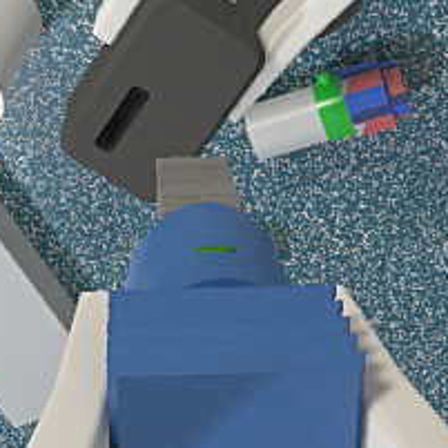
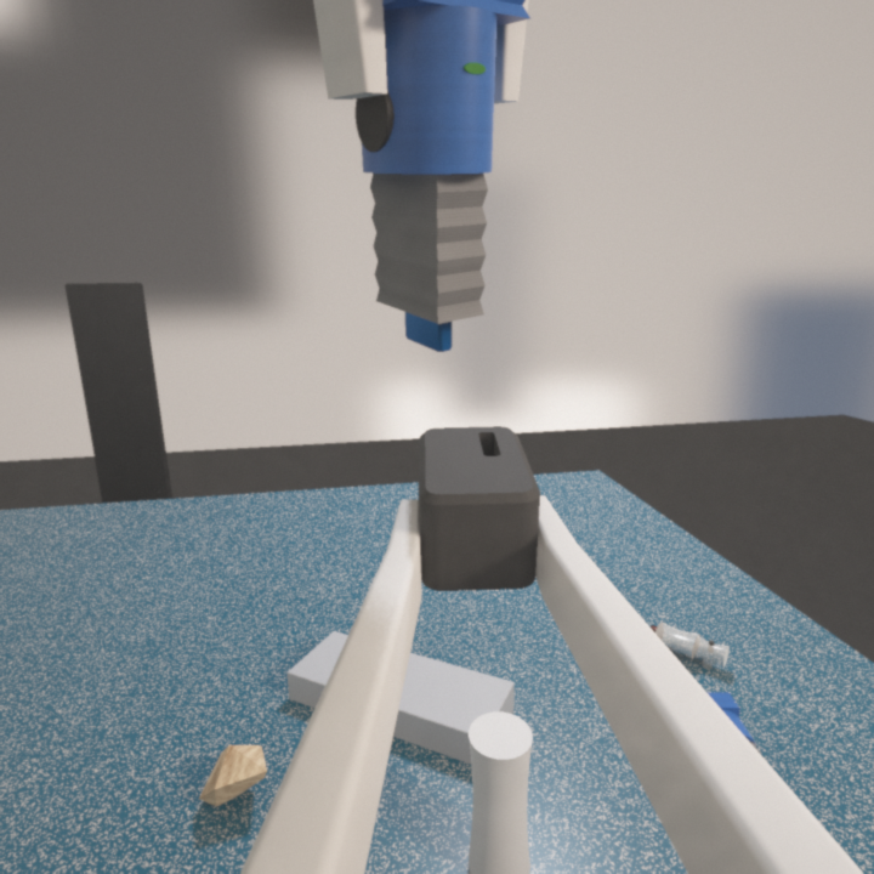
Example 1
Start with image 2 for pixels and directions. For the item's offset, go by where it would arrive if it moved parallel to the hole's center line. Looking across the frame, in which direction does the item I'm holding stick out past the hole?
To the left.

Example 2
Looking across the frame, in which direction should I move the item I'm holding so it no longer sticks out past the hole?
To the right.

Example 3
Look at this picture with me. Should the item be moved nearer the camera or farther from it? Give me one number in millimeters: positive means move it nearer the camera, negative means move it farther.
-1 mm

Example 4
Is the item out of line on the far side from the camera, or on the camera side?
On the camera side, 1 mm.

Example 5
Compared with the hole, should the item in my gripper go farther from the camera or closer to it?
It should go farther from the camera.

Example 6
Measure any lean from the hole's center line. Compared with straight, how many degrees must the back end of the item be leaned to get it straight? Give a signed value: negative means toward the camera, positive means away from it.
+3.6°

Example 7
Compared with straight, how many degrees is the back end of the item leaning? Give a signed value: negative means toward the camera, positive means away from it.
-3.6°
